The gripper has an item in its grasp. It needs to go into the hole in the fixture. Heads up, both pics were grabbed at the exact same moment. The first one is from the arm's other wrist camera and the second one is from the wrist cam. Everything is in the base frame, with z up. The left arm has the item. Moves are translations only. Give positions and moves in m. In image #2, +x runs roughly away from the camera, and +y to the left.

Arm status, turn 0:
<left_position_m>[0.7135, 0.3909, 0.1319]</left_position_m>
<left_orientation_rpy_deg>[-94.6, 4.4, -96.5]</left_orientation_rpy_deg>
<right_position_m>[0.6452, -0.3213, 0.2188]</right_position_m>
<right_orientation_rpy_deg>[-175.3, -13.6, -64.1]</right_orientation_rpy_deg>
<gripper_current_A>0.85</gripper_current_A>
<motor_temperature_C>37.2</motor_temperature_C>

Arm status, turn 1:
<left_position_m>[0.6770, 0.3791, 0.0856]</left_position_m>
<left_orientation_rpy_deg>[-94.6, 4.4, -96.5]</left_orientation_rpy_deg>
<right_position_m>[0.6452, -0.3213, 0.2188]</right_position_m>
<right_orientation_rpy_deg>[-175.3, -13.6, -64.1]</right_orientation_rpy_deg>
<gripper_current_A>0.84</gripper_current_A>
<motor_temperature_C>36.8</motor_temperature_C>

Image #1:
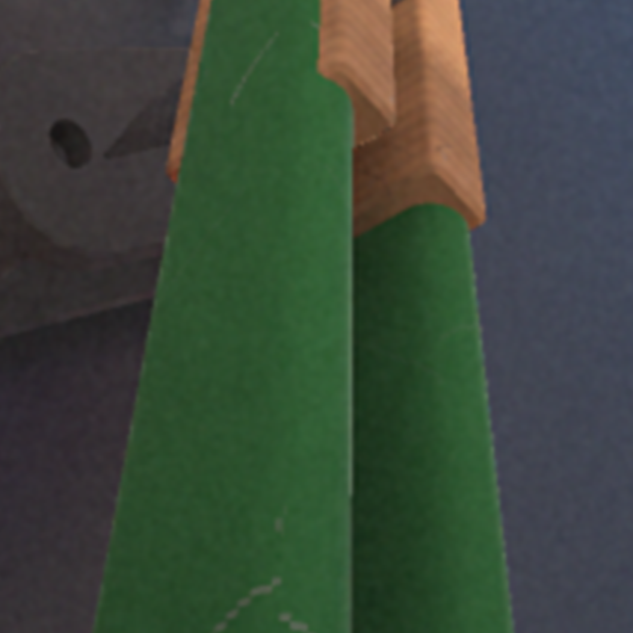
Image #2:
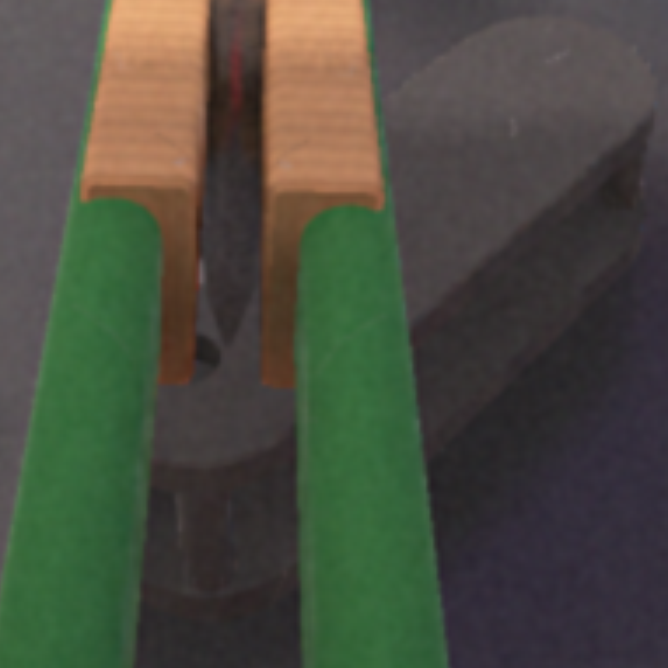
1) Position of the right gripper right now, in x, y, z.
[0.6452, -0.3213, 0.2188]
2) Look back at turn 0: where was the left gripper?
[0.7135, 0.3909, 0.1319]
